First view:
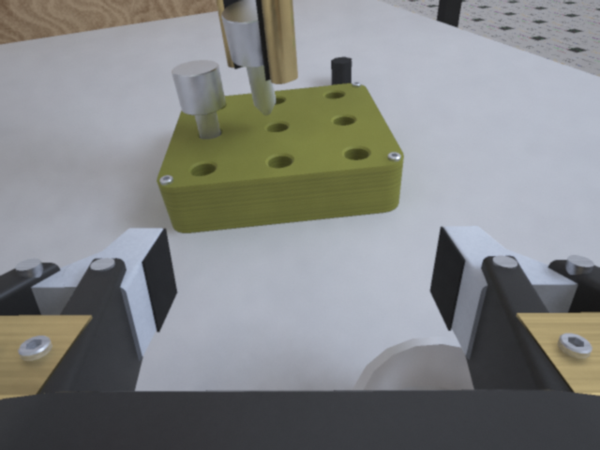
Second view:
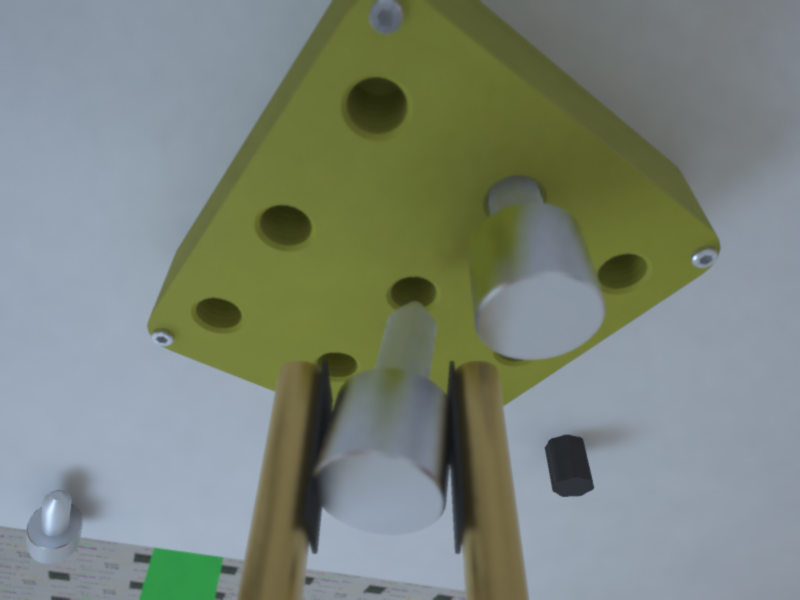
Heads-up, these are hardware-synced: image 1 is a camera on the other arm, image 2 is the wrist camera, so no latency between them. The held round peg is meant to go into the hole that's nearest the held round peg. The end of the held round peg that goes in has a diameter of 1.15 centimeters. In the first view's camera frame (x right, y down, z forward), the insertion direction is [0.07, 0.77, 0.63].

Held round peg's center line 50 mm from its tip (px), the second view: [380, 485]
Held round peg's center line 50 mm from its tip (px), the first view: [248, 16]
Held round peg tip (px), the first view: [266, 113]

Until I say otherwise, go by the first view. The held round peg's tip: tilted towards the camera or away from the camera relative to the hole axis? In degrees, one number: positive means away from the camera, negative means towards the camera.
11

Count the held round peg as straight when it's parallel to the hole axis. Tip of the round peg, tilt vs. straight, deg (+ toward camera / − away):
-11°
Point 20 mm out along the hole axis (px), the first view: [273, 90]
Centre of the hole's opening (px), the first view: [277, 126]
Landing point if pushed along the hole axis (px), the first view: [269, 129]
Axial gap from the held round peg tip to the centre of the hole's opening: 9.4 mm

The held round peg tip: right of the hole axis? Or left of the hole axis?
Left

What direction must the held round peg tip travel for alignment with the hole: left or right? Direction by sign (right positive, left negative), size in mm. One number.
4.6
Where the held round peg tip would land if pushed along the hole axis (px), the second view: [414, 280]

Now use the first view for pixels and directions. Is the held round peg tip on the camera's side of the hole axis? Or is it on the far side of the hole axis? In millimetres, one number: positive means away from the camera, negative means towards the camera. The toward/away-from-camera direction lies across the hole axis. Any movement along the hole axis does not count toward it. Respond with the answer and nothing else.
-3.0
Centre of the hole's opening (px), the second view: [413, 296]

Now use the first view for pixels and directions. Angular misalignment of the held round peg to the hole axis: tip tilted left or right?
Right

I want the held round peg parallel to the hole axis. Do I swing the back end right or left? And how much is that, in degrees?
Right, 3°
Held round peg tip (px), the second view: [415, 308]
